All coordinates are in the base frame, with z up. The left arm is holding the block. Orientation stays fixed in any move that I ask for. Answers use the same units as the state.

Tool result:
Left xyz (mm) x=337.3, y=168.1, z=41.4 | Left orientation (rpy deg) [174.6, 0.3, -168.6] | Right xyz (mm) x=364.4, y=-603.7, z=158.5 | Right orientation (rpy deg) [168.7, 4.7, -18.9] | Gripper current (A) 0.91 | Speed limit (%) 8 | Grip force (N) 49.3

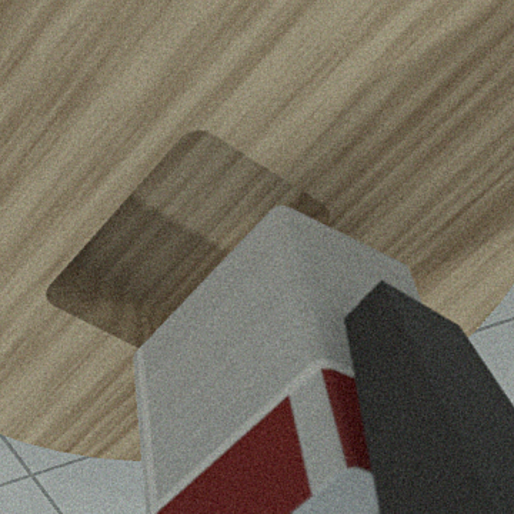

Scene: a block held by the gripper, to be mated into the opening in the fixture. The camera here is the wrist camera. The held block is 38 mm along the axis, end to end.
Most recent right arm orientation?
[168.7, 4.7, -18.9]
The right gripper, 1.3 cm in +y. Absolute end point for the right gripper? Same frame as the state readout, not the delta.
x=364.4, y=-590.7, z=158.5
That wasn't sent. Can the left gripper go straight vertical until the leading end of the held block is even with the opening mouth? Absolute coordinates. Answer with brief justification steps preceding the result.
Now at x=337.3, y=168.1, z=41.4
Move by x=0.0, y=0.0, z=-9.5
x: 337.3 + 0.0 = 337.3
y: 168.1 + 0.0 = 168.1
z: 41.4 - 9.5 = 31.9
Answer: x=337.3, y=168.1, z=31.9
